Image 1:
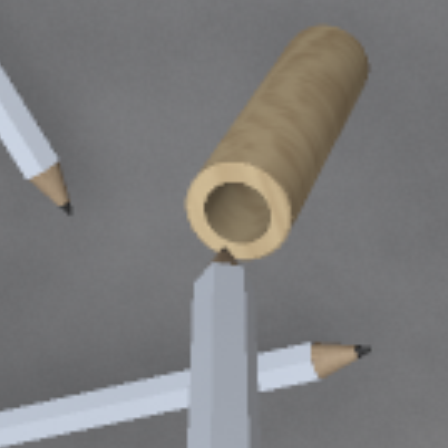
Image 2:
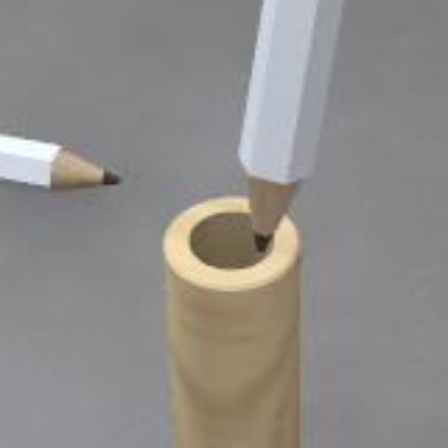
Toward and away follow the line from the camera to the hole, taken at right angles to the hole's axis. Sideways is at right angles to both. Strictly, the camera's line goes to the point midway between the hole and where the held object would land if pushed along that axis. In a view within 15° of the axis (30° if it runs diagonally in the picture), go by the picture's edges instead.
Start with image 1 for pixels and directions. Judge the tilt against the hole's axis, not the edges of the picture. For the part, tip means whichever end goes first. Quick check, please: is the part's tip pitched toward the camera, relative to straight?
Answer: No
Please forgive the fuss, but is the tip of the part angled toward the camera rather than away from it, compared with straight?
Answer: No
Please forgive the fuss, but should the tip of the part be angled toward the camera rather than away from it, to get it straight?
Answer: Yes
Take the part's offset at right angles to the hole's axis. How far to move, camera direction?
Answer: 5 mm toward the camera.
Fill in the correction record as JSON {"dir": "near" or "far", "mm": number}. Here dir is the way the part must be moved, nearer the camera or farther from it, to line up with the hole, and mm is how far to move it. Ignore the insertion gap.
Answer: {"dir": "near", "mm": 5}
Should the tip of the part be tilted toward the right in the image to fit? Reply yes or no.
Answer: yes
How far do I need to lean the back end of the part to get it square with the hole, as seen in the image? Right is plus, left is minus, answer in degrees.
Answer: -14°
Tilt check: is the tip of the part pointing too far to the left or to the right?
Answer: left
